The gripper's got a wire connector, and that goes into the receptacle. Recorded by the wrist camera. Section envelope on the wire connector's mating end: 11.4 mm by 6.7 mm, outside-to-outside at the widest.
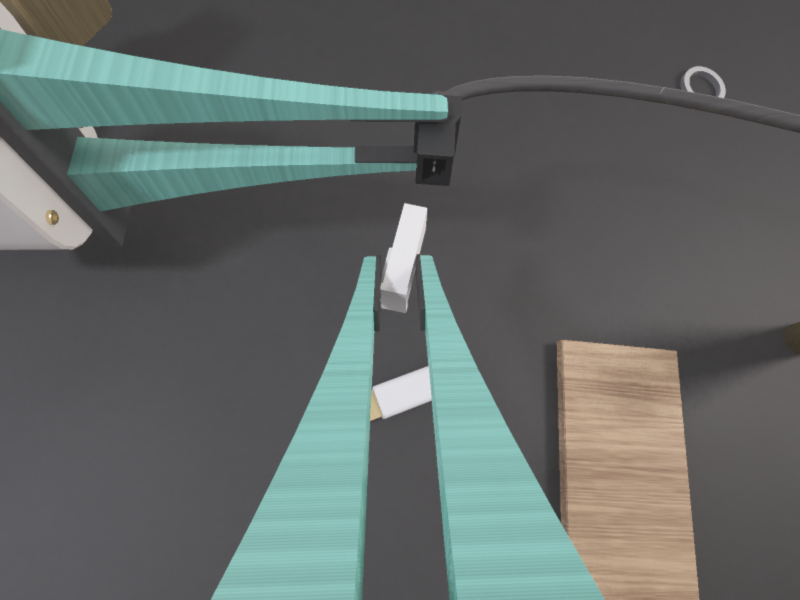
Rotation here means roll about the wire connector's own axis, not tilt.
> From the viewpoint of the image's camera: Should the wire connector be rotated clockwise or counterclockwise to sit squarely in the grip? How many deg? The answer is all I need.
0 degrees
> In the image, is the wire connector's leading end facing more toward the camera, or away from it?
away
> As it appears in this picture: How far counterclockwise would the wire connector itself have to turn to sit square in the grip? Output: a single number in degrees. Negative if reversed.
0
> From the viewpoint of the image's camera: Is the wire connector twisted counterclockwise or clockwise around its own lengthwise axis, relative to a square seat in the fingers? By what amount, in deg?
0 degrees
